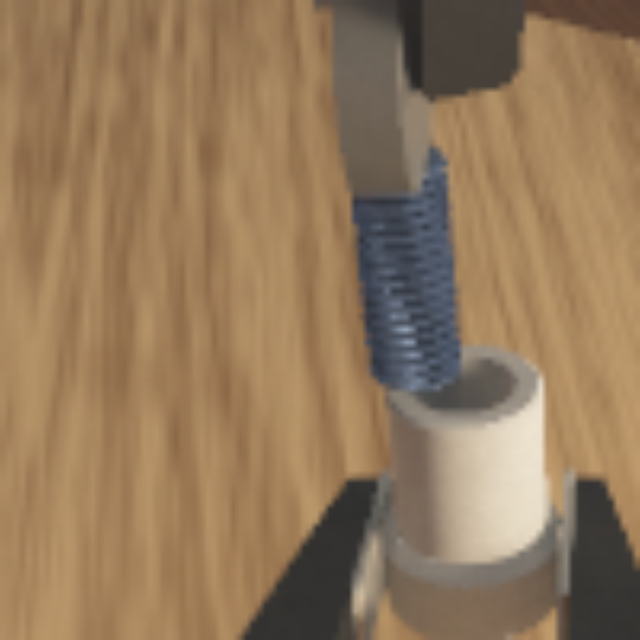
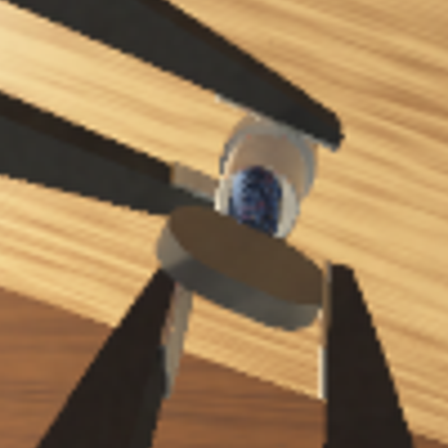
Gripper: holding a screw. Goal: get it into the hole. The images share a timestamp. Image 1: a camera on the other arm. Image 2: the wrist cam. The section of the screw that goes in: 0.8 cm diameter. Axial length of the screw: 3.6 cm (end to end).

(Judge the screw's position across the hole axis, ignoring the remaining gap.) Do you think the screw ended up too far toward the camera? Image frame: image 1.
Yes

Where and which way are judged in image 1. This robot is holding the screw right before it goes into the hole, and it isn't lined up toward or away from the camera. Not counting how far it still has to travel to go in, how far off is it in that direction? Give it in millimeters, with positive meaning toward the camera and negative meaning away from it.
+1.1 mm

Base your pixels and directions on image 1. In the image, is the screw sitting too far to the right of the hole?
No

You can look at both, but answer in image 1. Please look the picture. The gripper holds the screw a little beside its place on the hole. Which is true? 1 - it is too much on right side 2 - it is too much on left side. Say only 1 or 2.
2

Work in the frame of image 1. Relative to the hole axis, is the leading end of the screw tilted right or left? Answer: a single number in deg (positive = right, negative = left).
1

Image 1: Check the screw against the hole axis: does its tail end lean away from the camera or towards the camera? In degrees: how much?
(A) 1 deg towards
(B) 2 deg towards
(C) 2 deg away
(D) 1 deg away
C

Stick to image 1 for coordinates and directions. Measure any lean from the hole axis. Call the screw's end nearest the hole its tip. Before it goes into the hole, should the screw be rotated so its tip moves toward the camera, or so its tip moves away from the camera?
It should be rotated so its tip moves away from the camera.

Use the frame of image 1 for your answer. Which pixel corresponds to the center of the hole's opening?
(464, 384)

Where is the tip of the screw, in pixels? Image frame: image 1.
(415, 369)

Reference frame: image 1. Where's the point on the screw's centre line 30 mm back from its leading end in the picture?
(384, 24)

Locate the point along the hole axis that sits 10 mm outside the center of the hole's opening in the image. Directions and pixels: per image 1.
(458, 283)

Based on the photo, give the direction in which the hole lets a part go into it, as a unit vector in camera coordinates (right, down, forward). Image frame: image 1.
[-0.01, 0.79, 0.61]

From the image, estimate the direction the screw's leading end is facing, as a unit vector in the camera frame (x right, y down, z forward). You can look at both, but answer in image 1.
[0.00, 0.82, 0.58]

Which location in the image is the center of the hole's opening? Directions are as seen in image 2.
(257, 206)

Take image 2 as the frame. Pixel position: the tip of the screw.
(257, 188)

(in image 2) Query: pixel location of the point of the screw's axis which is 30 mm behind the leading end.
(241, 277)

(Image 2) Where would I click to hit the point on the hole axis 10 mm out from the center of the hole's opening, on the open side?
(249, 233)

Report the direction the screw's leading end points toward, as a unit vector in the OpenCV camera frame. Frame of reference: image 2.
[0.00, -0.46, 0.89]

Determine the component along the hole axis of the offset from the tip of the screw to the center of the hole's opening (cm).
0.25 cm

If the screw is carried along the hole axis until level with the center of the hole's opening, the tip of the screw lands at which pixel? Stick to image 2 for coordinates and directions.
(259, 182)

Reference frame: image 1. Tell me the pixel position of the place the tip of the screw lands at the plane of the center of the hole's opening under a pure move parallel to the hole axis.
(417, 394)
